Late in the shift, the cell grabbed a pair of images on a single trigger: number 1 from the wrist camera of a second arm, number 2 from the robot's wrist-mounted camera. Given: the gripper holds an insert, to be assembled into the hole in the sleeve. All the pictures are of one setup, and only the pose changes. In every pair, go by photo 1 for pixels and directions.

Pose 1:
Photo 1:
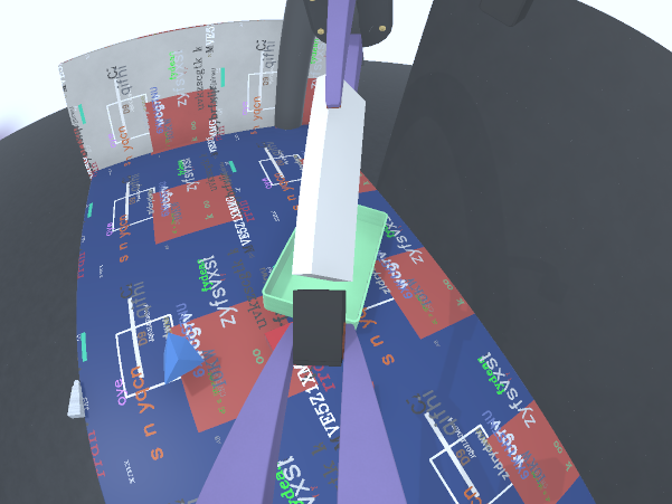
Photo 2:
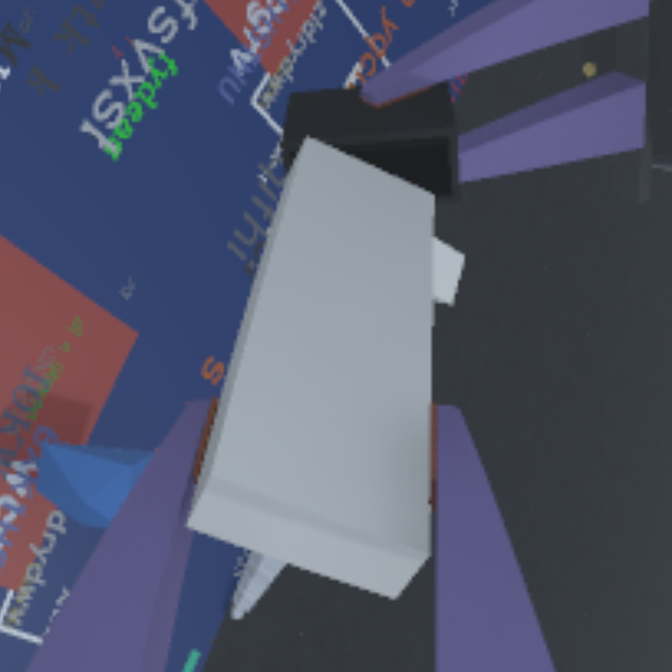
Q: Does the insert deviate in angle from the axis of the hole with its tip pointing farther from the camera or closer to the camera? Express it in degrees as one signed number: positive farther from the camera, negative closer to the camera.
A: -4
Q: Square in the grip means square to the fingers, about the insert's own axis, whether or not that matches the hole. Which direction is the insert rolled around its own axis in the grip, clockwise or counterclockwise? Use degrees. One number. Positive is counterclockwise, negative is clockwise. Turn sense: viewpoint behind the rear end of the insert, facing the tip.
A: -26
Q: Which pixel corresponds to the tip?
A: (324, 278)
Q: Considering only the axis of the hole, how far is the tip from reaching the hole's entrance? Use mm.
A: 6 mm

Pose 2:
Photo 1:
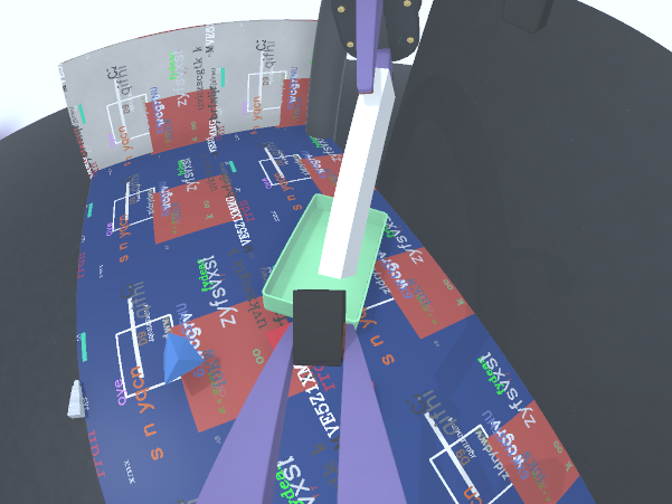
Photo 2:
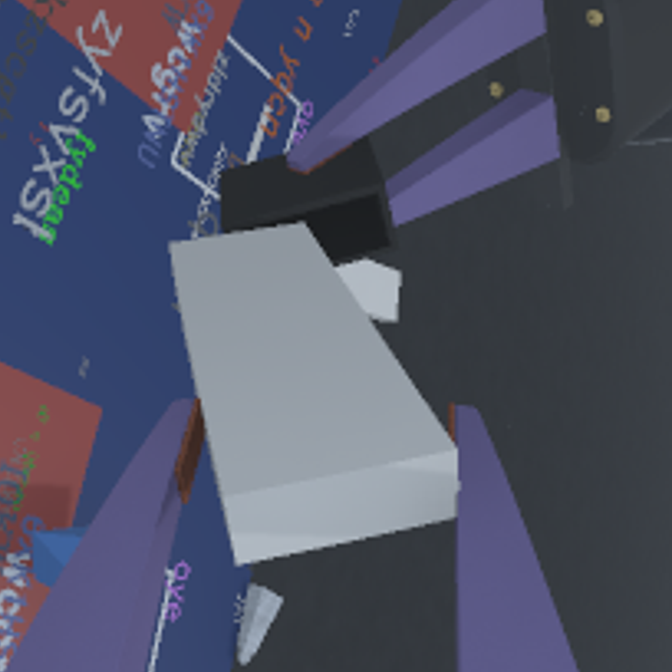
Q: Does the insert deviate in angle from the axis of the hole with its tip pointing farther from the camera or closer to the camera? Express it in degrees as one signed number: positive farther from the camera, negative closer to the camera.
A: 9
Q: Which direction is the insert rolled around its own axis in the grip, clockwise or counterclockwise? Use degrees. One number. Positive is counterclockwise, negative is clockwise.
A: 4
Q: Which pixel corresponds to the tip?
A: (338, 274)
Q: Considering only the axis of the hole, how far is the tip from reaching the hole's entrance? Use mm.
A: 8 mm

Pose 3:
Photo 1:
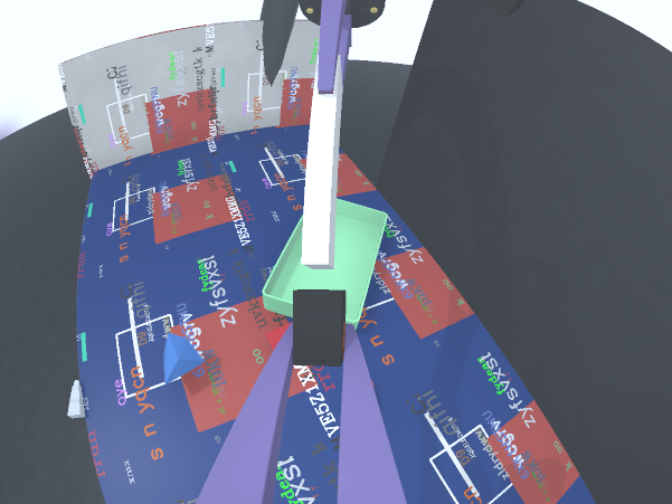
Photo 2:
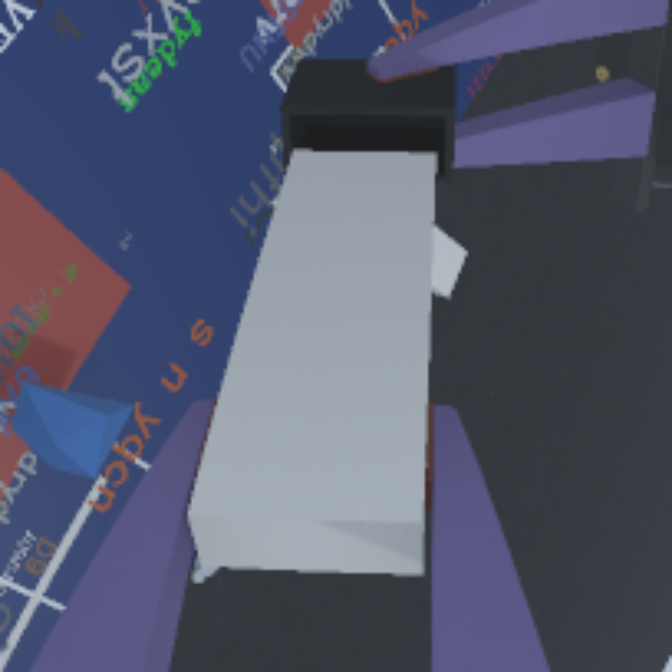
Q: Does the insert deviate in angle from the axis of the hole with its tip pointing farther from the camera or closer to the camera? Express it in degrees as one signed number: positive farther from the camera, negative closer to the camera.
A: 0
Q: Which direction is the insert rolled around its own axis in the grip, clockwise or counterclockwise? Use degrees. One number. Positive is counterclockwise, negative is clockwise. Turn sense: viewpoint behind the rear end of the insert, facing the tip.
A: 0
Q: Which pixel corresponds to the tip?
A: (319, 266)
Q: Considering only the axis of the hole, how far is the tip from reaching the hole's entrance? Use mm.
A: 11 mm
